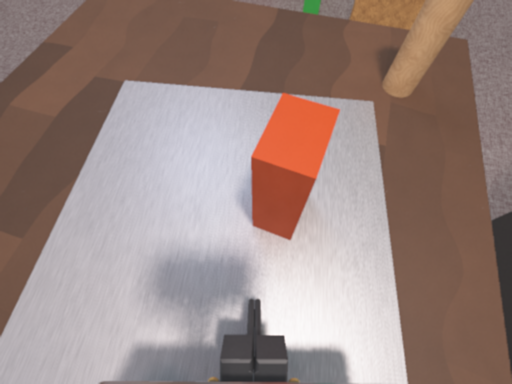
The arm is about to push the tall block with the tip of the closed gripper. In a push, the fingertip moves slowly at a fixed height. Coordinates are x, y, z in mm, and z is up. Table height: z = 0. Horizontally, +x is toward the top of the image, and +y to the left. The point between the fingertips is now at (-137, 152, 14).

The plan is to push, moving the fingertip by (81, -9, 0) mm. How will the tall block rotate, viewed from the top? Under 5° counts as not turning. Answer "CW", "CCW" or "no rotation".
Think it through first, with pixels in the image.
The push goes from (254, 314) to (265, 202).
In the image, it goes mostly up.
The center of mass is at (287, 179). Projected to the push's height, it's at (282, 201).
The push's line passes left of the center of mass.
Pushing up, left of the center of mass, turns it clockwise.
Answer: CW

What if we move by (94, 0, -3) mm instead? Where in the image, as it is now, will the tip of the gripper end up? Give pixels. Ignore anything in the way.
(254, 189)
